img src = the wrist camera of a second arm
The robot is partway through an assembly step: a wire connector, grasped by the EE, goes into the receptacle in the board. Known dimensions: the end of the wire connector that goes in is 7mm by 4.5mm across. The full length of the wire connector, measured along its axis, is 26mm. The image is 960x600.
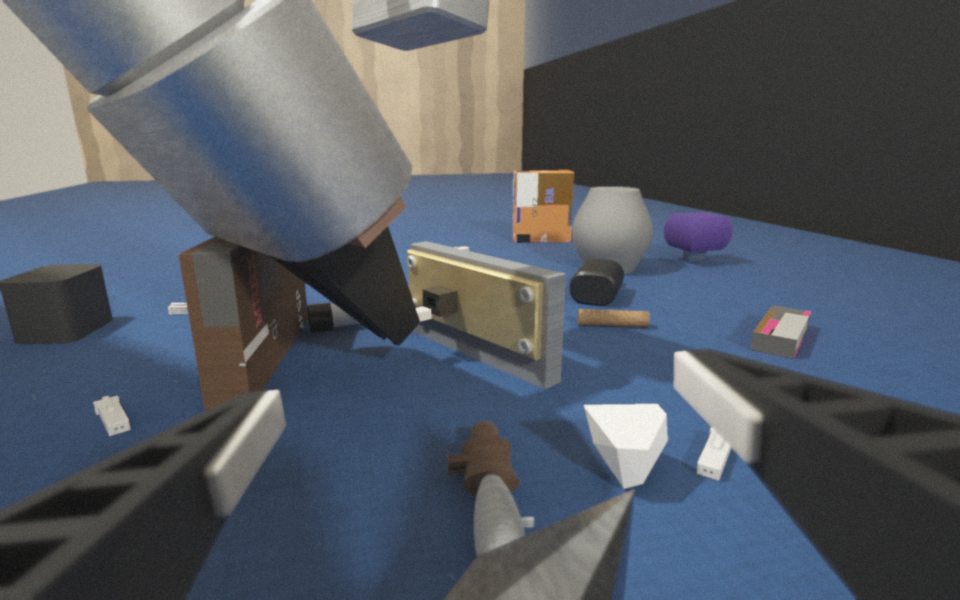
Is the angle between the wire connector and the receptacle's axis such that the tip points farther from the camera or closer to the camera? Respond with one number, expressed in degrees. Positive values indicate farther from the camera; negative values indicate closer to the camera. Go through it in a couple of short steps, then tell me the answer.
If it were straight, the wire connector would be seen about 55° from end-on
It's seen about 57° from end-on
Its tail end leans 57 - 55 = 2° farther from the camera, so its tip points closer to the camera
=> -2
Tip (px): (427, 312)
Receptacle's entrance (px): (430, 303)
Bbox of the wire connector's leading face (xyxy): [423, 306, 431, 318]
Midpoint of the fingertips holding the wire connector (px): (400, 330)
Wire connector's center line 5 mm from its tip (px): (419, 314)
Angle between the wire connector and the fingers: 56°
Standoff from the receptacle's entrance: 2.3 mm
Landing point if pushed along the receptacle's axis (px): (431, 311)
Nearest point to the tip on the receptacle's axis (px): (427, 304)
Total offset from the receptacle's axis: 4.4 mm
